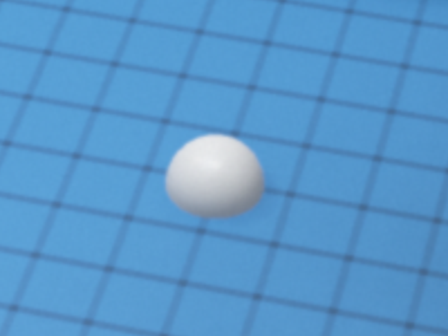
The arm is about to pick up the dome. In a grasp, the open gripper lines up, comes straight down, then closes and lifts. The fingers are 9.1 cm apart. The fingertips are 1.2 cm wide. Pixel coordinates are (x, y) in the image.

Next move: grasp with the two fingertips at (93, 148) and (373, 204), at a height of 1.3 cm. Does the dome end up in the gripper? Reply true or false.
false
